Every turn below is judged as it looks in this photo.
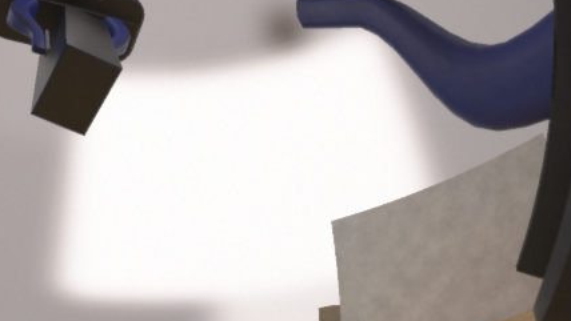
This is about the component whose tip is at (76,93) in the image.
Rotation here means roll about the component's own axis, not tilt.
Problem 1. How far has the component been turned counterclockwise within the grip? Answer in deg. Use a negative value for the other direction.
-10
